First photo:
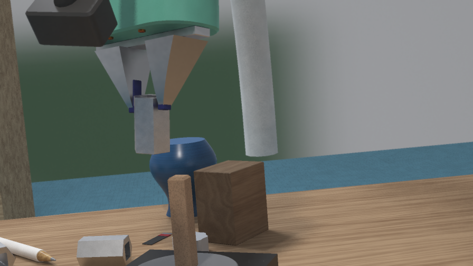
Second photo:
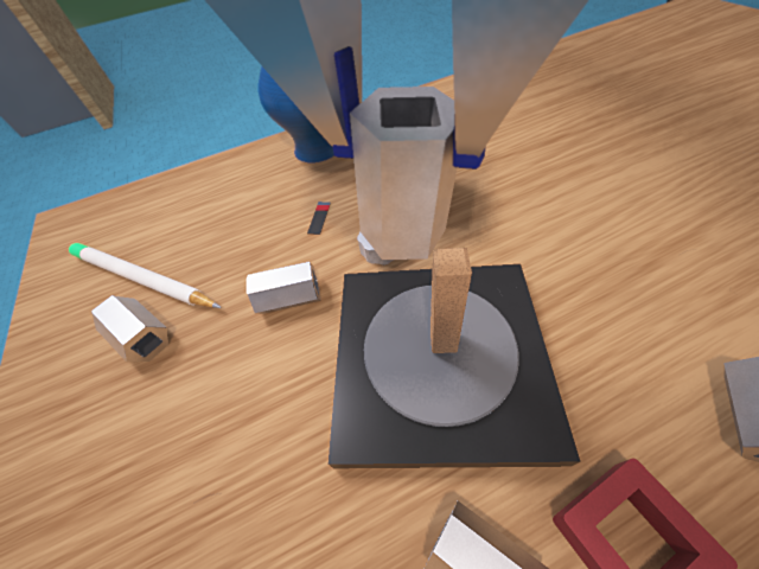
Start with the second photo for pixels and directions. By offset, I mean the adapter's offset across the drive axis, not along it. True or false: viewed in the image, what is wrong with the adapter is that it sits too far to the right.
False
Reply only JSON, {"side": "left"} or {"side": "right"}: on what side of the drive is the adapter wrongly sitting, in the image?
{"side": "left"}
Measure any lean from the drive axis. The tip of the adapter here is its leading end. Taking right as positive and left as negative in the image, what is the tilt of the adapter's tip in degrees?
-4.9°
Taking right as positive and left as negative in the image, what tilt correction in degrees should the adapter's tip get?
4.9°
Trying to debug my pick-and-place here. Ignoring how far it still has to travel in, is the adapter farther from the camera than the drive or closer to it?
Closer
